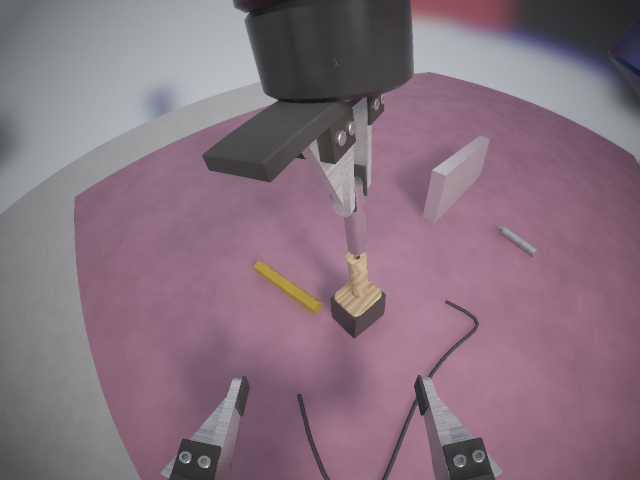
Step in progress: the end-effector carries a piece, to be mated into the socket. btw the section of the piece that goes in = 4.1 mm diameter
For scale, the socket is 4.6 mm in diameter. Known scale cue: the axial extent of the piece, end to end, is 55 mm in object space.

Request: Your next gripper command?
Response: Move the piece 1 mm left and 2 mm away from the camera. Then slide it straight in.

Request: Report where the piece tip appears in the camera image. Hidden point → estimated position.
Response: (357, 254)

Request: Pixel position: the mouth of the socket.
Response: (356, 256)

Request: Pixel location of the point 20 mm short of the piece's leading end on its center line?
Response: (355, 232)

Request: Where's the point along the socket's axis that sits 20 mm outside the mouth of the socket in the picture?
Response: (354, 235)

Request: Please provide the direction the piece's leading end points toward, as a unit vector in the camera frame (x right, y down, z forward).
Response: [0.15, 0.64, 0.75]

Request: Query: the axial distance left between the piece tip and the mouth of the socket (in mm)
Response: 4

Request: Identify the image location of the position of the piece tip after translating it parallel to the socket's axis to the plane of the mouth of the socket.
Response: (358, 258)
